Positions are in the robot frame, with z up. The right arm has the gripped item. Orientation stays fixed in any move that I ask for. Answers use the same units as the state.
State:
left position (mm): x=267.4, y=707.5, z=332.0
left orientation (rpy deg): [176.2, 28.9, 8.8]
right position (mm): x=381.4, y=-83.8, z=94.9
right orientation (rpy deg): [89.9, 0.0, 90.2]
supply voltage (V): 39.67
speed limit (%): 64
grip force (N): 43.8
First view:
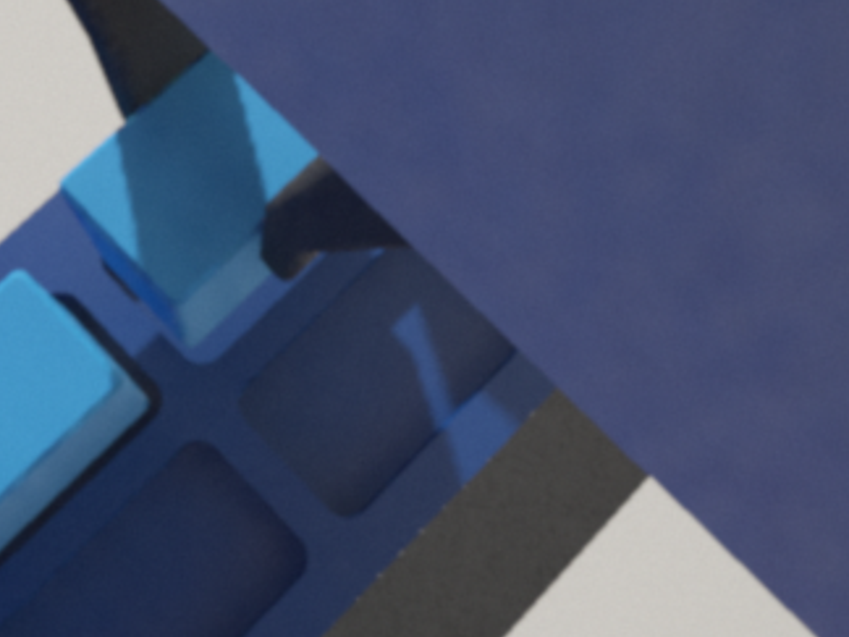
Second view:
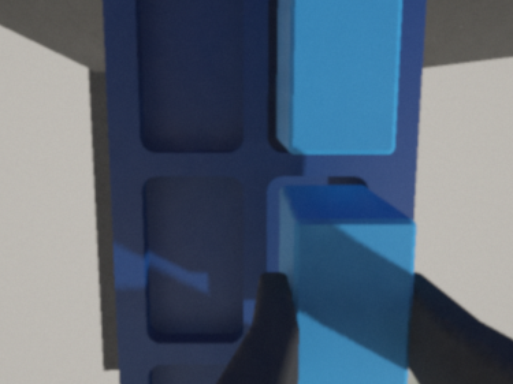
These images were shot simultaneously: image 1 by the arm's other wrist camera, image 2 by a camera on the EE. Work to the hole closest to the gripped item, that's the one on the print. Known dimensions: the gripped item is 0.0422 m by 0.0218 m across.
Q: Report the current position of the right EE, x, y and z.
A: x=381.4, y=-83.8, z=94.9
